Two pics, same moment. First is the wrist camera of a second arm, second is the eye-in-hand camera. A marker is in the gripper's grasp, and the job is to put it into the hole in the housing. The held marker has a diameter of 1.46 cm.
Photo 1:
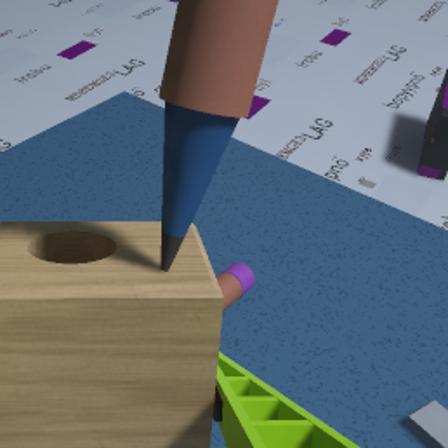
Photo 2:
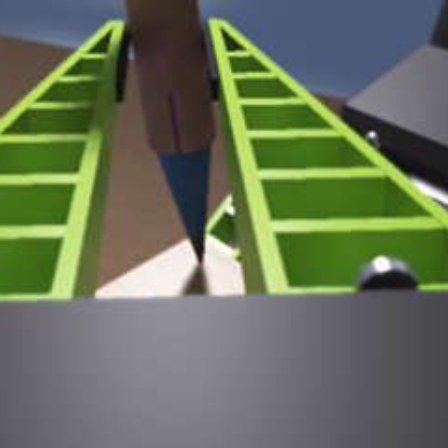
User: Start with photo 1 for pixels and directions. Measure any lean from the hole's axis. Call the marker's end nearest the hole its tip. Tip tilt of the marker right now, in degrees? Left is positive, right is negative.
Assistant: +10°
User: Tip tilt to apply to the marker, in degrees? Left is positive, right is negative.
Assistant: -10°
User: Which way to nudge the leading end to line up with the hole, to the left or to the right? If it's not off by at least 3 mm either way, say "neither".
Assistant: Left
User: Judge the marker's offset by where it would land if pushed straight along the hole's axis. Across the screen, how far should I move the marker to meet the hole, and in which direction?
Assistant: 17.2 mm to the left
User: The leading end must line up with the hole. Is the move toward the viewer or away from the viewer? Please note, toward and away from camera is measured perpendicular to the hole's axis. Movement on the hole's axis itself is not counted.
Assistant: Away
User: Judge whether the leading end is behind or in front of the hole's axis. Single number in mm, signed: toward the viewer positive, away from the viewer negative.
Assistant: 11.7
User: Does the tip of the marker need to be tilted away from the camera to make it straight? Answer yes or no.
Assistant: yes
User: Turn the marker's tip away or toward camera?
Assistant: away
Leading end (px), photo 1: [164, 269]
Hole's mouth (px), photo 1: [72, 246]
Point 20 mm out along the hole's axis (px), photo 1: [70, 141]
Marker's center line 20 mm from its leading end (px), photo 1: [190, 158]
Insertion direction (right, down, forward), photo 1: [-0.01, 0.88, 0.48]
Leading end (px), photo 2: [201, 261]
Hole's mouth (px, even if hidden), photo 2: [214, 334]
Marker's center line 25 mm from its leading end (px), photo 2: [184, 154]
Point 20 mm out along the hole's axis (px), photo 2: [215, 244]
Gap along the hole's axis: 0.3 mm
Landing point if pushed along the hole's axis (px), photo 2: [201, 262]
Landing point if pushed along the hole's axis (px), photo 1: [164, 271]
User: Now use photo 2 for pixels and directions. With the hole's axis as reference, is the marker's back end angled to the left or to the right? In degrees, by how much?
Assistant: 8 degrees left
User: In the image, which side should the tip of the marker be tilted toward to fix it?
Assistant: Left
